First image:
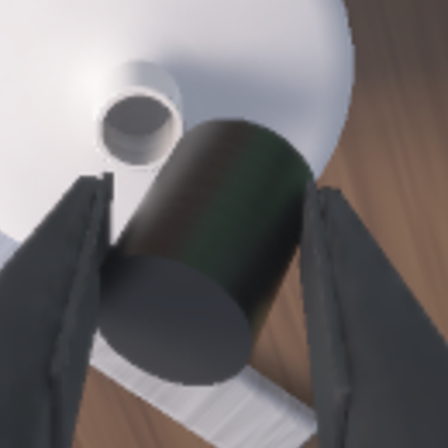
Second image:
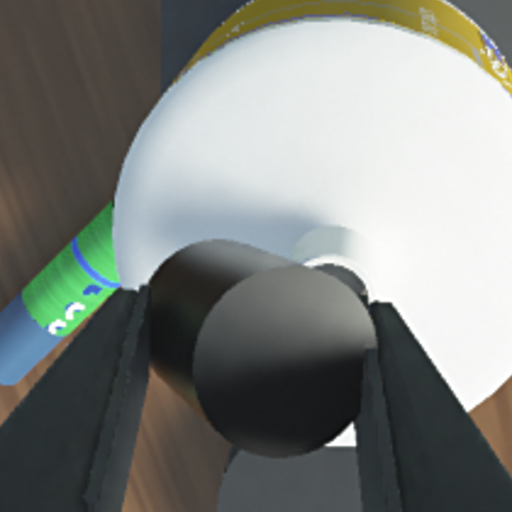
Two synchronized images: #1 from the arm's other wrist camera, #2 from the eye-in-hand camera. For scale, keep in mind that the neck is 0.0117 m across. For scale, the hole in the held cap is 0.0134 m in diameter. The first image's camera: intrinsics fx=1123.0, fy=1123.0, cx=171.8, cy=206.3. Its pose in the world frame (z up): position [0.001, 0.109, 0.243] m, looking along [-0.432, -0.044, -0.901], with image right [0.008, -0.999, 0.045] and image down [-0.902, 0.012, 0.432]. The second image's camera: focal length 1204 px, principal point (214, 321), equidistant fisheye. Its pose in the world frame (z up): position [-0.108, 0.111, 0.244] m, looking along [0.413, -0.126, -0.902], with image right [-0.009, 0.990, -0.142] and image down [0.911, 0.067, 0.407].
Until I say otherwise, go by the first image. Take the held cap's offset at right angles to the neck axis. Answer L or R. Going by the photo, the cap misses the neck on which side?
R
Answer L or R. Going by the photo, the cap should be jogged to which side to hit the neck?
L
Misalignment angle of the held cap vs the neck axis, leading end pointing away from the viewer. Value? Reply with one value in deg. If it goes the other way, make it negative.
-11
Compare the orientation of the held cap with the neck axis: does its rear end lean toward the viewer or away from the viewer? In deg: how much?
11 deg away
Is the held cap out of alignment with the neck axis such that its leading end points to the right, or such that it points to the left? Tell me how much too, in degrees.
25 deg right
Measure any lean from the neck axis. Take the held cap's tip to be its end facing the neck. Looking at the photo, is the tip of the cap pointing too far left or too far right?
It's pointing too far right.
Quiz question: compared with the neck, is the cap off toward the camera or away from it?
Away from it
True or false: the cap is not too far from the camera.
False
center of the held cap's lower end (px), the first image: (243, 180)
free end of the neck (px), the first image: (138, 130)
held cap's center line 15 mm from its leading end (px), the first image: (200, 262)
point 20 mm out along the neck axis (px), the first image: (142, 198)
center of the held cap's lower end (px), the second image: (215, 319)
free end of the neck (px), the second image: (329, 300)
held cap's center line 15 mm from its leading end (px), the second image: (256, 344)
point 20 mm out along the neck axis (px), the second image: (318, 375)
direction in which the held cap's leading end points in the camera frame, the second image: [-0.27, -0.17, 0.95]
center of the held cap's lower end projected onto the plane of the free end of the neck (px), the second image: (229, 280)
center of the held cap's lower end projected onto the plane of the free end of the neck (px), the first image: (234, 143)
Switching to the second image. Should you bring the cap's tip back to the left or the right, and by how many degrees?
The right, 20°
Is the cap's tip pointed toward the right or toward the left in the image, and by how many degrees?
Toward the left, 20°
